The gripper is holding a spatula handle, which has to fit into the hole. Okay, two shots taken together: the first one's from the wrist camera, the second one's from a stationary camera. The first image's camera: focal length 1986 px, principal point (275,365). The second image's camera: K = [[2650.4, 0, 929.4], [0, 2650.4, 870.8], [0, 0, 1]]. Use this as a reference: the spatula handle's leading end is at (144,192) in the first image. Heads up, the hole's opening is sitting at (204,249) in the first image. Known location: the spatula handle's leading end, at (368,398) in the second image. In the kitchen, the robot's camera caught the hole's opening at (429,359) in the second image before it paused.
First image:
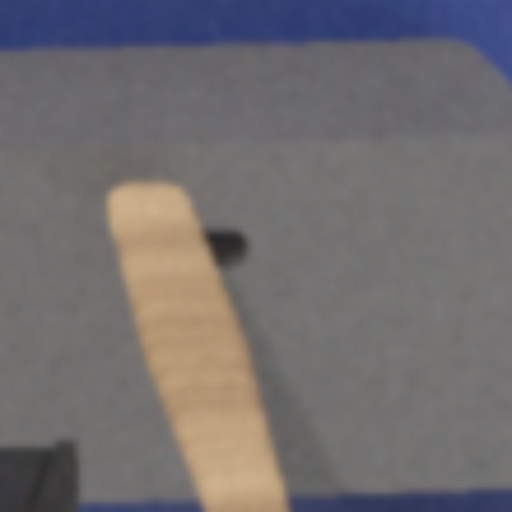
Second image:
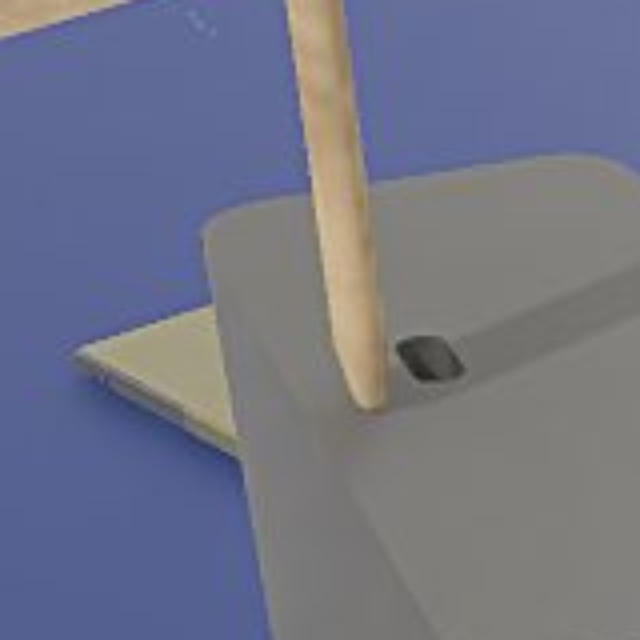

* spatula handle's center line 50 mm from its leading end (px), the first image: (192,341)
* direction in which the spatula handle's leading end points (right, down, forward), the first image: [-0.14, -0.34, 0.93]
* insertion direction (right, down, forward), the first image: [-0.05, -0.32, 0.95]
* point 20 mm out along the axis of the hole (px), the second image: (399,124)
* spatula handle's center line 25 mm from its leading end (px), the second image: (325,85)
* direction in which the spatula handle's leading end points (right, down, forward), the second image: [0.03, 0.87, 0.49]
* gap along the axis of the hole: 0.4 mm
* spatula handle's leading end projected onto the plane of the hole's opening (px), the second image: (368,403)
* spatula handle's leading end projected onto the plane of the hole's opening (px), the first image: (144,191)
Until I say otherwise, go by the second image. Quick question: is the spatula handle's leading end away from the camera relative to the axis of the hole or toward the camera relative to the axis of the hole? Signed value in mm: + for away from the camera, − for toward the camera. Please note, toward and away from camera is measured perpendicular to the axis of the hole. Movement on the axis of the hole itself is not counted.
-7.6
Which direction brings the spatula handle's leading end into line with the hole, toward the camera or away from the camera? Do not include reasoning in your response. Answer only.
away
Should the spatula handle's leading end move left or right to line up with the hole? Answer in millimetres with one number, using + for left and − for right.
-5.4
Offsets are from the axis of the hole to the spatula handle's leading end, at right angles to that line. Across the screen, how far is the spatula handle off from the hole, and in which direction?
5.4 mm to the left
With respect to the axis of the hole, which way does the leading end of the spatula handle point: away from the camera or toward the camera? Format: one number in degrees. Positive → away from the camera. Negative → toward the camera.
-5.4
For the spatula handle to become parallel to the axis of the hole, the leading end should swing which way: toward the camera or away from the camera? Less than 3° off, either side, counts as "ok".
away
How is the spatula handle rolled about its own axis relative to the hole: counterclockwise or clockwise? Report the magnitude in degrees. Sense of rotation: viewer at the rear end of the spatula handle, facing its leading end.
clockwise, 0.6°
